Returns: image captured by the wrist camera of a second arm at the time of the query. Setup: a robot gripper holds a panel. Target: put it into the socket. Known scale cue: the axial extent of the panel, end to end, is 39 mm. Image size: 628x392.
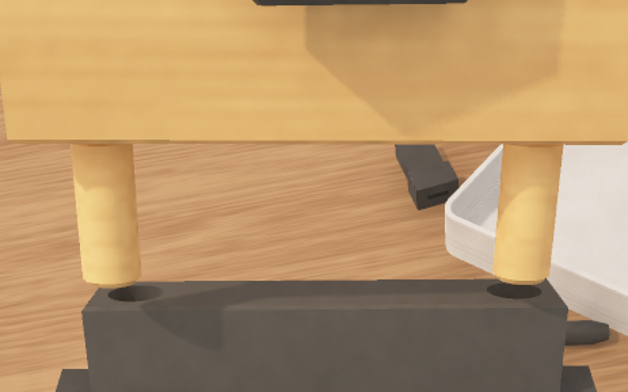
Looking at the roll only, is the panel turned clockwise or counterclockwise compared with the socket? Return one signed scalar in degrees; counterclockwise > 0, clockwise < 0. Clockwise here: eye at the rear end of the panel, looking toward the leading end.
+4
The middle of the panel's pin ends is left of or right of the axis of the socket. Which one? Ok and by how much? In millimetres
left, 0.6 mm
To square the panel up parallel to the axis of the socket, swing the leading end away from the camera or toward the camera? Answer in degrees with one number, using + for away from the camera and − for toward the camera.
+1
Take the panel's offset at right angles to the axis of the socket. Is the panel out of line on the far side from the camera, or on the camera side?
On the camera side, 6.9 mm.
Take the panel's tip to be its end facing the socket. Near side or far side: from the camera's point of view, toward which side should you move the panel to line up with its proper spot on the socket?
Far side
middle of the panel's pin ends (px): (319,280)
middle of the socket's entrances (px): (325,291)
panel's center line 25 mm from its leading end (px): (321,20)
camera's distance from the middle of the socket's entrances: 10.7 cm
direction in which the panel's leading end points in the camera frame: [-0.01, 0.92, 0.40]
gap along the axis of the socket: 3.4 mm
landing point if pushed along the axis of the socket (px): (319,311)
